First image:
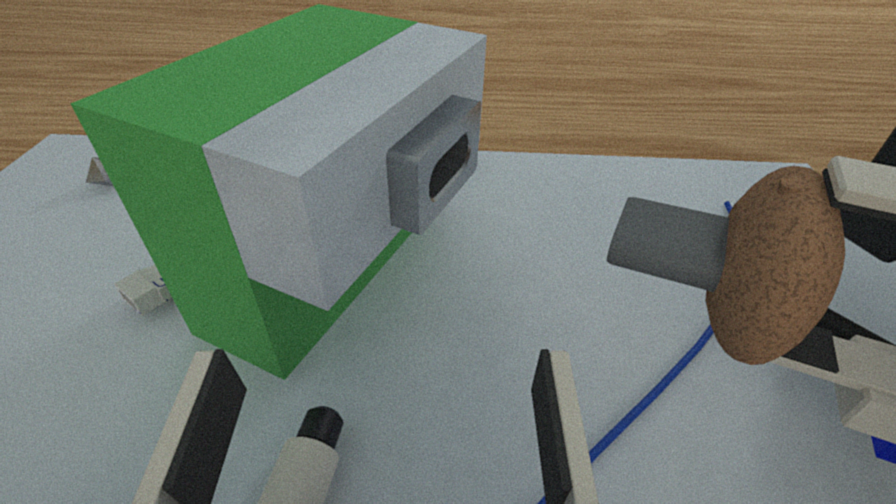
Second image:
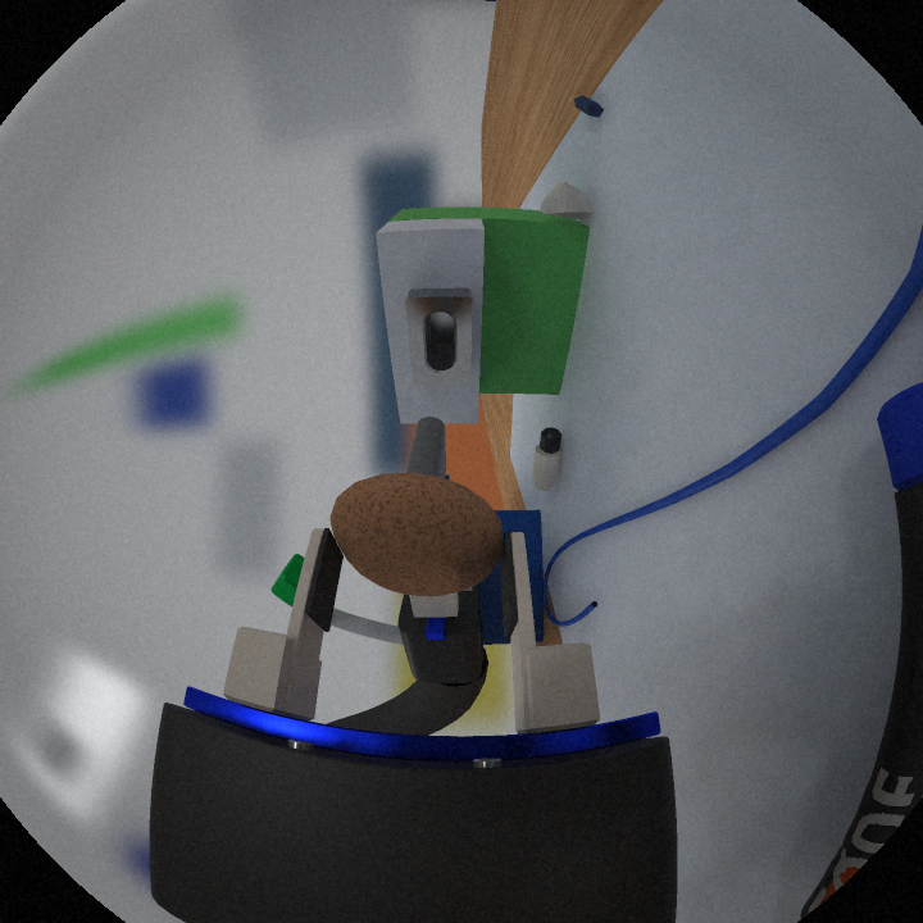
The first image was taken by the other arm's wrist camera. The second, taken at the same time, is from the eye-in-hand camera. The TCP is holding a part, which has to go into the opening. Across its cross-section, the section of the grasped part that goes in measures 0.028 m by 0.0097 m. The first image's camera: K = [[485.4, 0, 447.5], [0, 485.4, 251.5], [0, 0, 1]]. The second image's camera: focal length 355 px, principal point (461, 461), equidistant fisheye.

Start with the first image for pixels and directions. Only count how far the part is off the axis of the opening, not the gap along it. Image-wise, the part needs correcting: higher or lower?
Higher
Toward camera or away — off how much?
7.1 mm toward the camera.
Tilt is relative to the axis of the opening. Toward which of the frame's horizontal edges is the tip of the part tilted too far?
Toward the bottom edge
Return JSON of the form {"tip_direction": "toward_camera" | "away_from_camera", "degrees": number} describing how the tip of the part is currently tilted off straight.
{"tip_direction": "away_from_camera", "degrees": 3}
